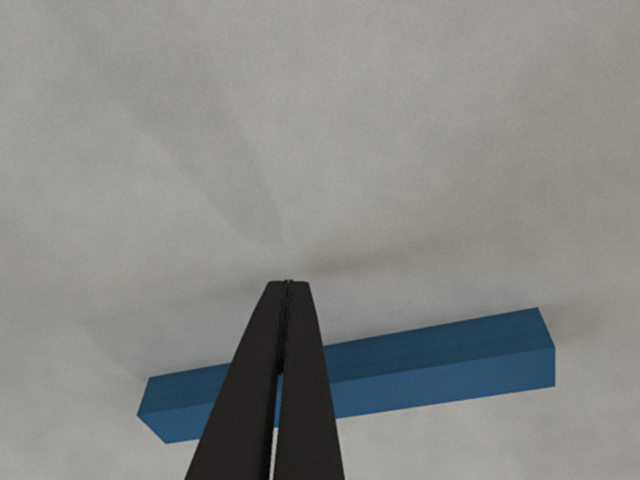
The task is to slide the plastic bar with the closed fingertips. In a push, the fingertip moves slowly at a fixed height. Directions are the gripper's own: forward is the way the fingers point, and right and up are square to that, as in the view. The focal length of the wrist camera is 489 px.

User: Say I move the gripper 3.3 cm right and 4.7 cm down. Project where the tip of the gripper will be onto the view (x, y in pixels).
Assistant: [388, 385]

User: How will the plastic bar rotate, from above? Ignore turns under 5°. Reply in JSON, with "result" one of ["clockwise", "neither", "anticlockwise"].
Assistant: {"result": "clockwise"}

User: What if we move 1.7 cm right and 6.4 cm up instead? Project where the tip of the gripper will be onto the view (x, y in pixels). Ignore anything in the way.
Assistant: [360, 63]
